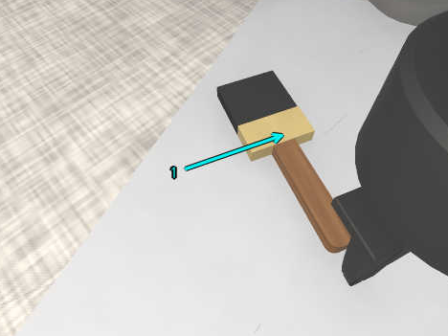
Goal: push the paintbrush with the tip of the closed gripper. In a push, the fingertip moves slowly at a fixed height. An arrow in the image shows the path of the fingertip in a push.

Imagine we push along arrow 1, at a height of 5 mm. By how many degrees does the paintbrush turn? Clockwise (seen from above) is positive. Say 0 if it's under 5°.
0
